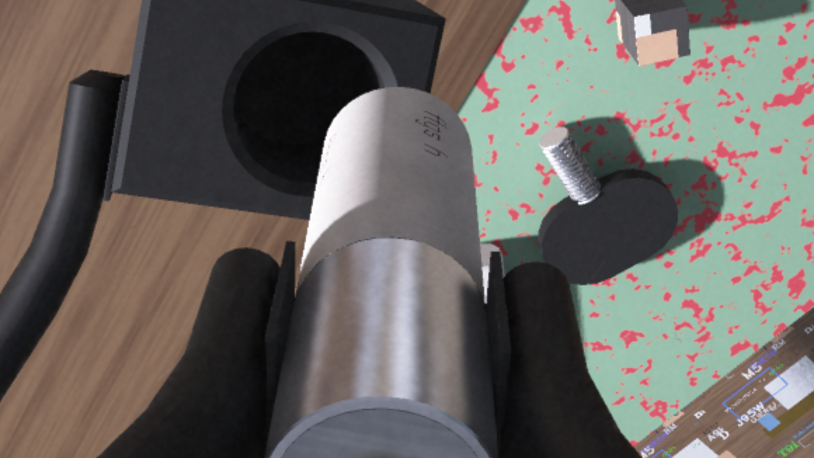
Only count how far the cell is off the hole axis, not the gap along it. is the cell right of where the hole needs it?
yes

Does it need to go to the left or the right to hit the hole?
left

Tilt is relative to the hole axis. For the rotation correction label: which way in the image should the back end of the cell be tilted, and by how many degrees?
Right, 11°

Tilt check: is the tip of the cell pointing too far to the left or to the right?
right

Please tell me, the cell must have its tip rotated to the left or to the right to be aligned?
To the left.

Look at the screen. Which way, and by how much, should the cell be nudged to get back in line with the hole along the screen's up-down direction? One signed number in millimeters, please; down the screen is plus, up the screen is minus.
-4.0 mm

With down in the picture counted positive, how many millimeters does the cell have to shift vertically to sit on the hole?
-4.0 mm

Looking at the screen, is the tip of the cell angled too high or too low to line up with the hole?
Too high

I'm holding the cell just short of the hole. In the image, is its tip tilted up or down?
Up
